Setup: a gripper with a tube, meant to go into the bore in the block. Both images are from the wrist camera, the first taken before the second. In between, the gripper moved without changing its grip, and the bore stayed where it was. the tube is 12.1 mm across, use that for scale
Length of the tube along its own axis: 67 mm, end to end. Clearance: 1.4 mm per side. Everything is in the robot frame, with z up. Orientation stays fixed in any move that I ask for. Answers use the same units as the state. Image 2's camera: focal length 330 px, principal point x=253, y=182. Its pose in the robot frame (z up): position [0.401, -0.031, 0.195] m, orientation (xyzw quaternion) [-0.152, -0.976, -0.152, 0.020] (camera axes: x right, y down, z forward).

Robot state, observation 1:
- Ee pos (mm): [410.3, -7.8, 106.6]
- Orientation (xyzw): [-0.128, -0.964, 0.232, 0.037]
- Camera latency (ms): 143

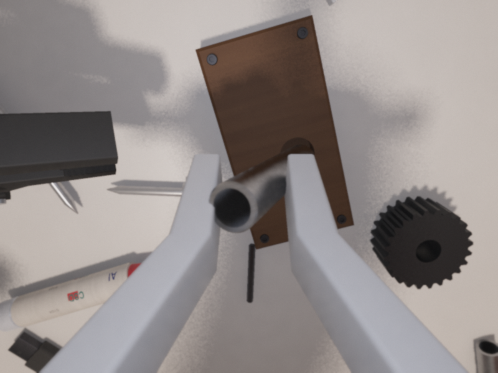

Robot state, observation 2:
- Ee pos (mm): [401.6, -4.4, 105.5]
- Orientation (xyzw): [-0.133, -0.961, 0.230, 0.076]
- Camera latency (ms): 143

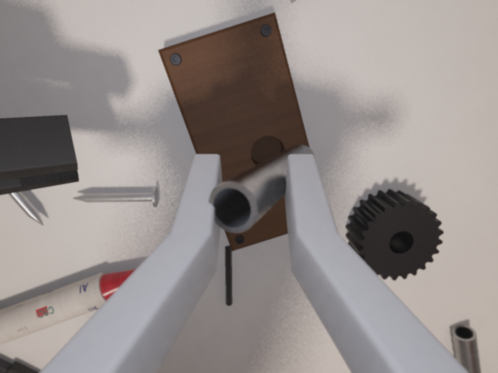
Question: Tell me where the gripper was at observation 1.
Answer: [410.3, -7.8, 106.6]
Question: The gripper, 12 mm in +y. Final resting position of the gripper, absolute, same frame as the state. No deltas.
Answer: [401.6, 7.6, 105.5]
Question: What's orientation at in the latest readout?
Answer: [-0.133, -0.961, 0.230, 0.076]
